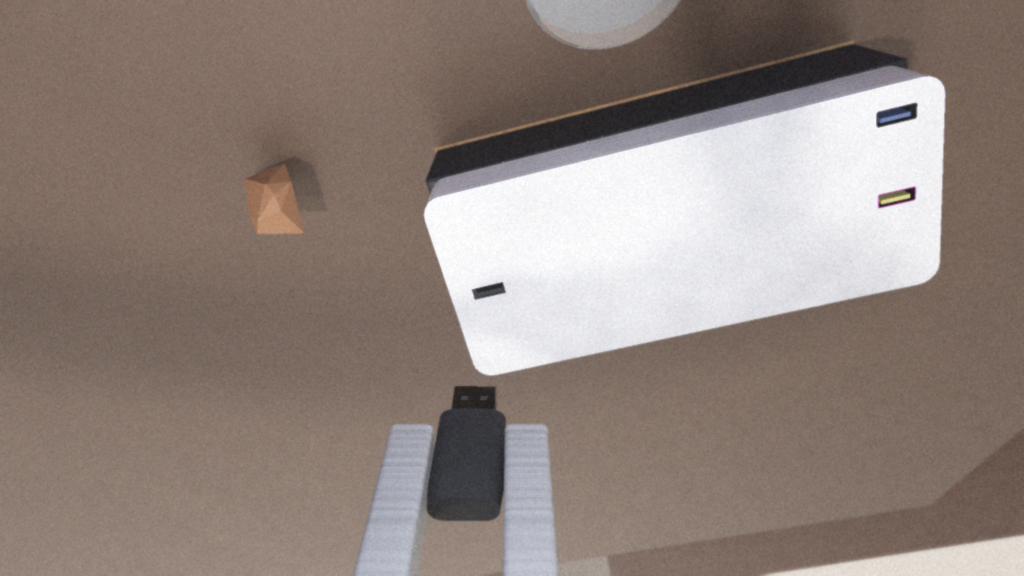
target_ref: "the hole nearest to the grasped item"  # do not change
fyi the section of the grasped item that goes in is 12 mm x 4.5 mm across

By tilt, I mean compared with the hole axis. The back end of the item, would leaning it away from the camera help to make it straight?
No

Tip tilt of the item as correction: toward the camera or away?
As correction, the tip should be tilted 2° away from the camera.

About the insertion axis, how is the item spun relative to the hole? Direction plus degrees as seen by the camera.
CW 14°

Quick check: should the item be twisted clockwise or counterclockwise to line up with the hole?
counterclockwise

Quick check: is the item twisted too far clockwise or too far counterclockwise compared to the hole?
clockwise

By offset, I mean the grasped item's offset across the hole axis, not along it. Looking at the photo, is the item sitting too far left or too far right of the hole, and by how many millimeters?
Too far left, 2 mm

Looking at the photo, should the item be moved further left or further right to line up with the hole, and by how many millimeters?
Further right, 2 mm

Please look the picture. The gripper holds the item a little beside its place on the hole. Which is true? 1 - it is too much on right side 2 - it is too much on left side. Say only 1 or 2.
2
